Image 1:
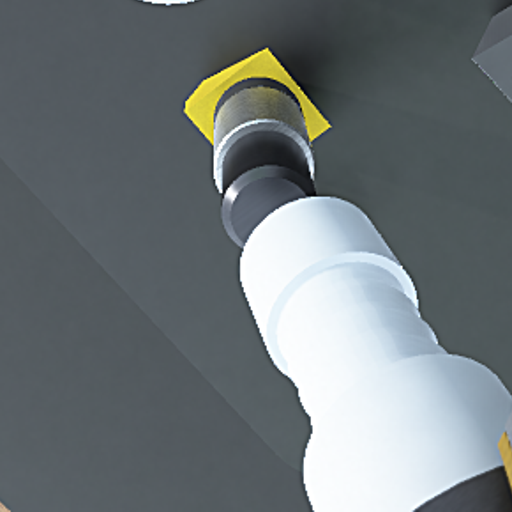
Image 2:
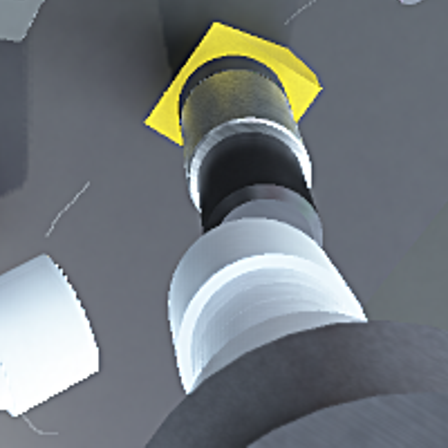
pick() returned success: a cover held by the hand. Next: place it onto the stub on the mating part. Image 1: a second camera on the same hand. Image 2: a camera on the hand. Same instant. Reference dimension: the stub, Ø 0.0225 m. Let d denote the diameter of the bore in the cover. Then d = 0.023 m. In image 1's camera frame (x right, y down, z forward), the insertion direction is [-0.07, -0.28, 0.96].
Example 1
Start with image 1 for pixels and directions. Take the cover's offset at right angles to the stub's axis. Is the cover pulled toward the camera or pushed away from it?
pulled
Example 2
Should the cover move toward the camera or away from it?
away
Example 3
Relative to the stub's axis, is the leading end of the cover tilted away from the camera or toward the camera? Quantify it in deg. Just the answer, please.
7° toward
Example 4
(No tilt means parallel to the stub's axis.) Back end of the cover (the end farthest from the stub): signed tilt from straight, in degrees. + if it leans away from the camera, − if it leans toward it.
7°
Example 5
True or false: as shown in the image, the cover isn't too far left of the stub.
True
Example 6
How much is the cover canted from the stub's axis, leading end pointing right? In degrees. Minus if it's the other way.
-10
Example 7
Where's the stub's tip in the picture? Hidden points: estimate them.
[270, 214]
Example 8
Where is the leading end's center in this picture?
[309, 259]
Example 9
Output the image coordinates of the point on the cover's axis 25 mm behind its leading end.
[351, 336]
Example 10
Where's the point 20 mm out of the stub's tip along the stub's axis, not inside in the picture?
[276, 254]
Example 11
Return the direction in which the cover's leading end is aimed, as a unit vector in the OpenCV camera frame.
[-0.27, -0.36, 0.89]
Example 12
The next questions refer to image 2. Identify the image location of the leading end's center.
[254, 304]
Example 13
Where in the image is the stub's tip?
[264, 244]
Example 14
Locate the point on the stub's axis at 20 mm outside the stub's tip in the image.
[278, 301]
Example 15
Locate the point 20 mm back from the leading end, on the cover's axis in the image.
[273, 349]
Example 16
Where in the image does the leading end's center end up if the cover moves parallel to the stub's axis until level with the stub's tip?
[238, 220]
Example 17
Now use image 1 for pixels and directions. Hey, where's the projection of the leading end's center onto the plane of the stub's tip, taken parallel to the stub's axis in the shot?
[297, 201]
